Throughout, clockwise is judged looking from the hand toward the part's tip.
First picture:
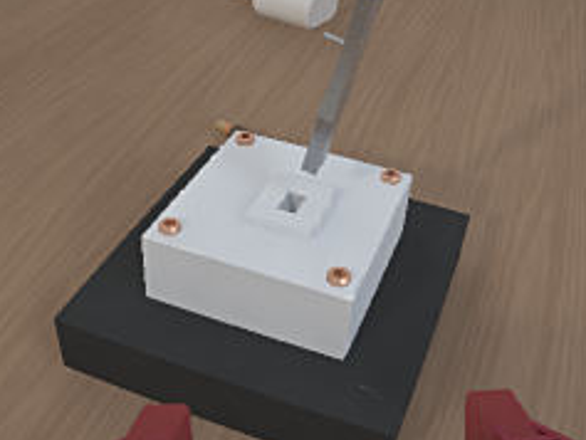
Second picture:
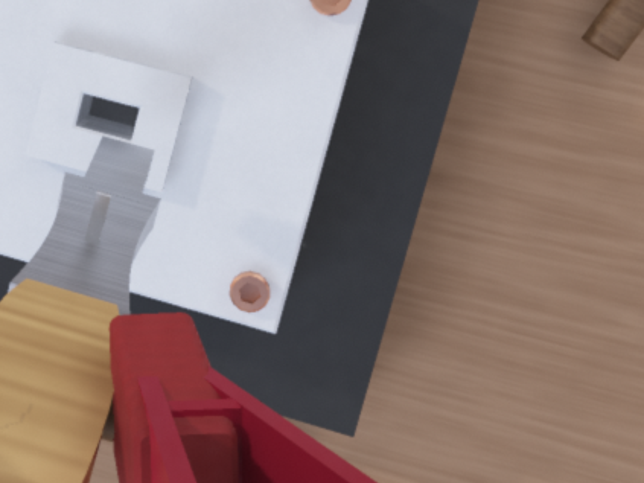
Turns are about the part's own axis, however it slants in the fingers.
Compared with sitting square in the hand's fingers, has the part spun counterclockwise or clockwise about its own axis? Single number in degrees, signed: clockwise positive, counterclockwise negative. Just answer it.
+15
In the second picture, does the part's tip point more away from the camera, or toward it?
away
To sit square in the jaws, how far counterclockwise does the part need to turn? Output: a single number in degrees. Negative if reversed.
+15
